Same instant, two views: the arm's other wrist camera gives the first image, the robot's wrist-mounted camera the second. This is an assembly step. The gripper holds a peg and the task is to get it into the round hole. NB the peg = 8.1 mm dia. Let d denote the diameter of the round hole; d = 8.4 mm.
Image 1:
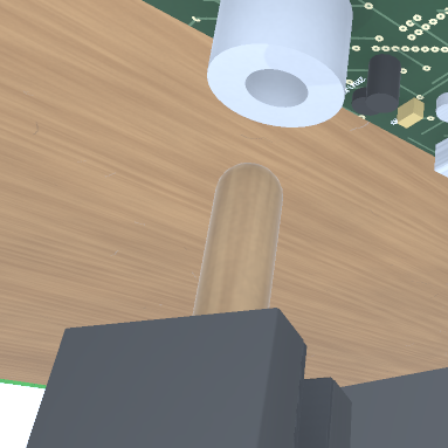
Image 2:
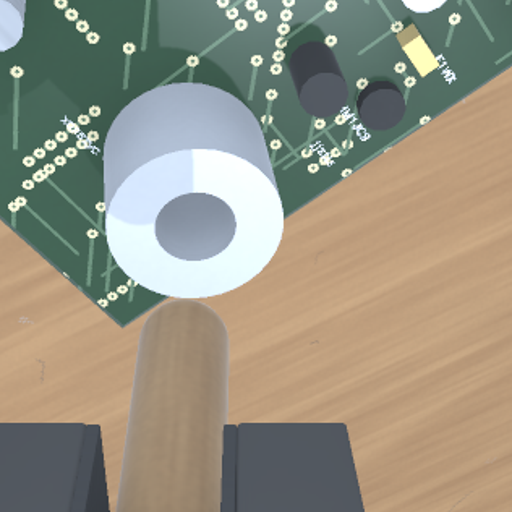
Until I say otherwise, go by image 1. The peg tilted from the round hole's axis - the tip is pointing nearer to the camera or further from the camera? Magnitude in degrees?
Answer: Further, 8°
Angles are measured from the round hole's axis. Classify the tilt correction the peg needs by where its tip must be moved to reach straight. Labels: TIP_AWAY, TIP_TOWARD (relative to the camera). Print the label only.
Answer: TIP_TOWARD
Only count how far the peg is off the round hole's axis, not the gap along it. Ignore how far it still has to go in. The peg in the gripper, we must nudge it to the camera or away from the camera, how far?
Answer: Away from the camera, 2 mm.
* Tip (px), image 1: (253, 170)
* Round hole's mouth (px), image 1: (276, 88)
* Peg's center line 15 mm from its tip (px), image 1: (237, 272)
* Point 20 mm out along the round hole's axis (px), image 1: (257, 220)
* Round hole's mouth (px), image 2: (195, 227)
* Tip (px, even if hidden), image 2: (186, 318)
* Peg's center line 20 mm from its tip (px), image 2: (174, 468)
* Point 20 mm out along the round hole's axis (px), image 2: (214, 354)
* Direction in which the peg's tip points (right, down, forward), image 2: [0.00, -0.60, 0.80]
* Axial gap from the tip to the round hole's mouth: 14 mm
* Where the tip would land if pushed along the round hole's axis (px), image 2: (175, 233)
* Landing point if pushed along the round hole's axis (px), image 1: (267, 79)
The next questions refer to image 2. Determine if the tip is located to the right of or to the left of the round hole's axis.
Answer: Left
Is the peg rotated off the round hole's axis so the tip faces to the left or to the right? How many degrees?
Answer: Right, 7°
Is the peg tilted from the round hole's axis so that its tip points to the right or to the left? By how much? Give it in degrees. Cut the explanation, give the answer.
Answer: Right, 7°
